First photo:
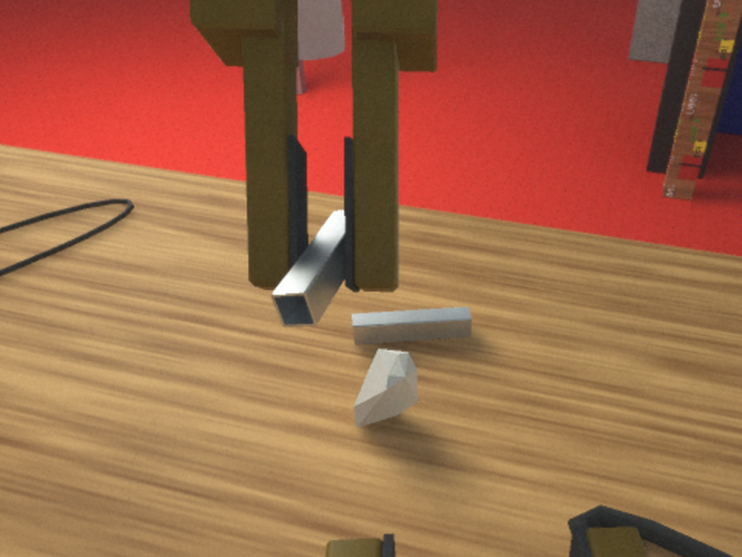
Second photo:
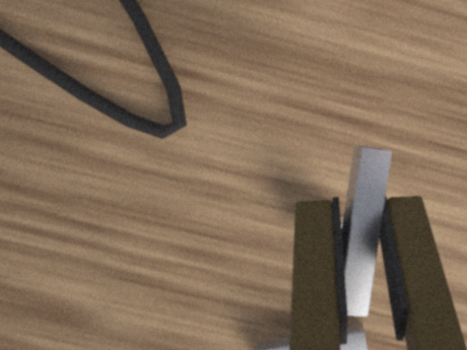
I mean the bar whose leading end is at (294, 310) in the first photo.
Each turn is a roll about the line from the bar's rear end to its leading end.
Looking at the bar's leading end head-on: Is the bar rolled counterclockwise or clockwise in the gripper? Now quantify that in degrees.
10.5° counterclockwise
